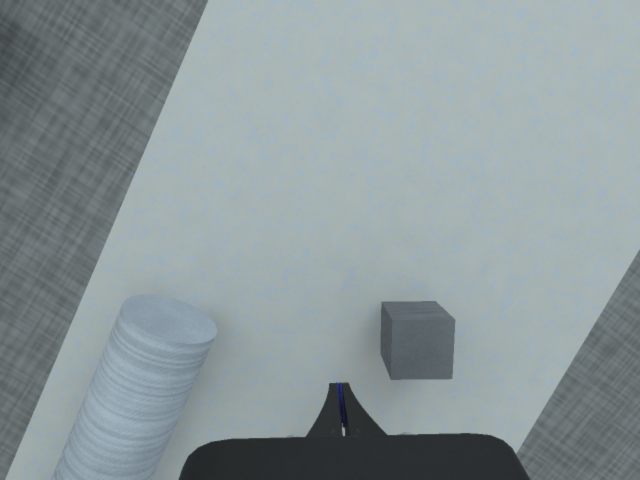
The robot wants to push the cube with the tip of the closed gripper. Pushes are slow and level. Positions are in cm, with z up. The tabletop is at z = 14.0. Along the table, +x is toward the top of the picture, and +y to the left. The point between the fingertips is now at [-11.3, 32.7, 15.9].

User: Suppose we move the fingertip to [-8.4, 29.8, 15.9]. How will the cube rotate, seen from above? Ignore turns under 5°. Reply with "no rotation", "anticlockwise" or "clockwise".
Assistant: clockwise
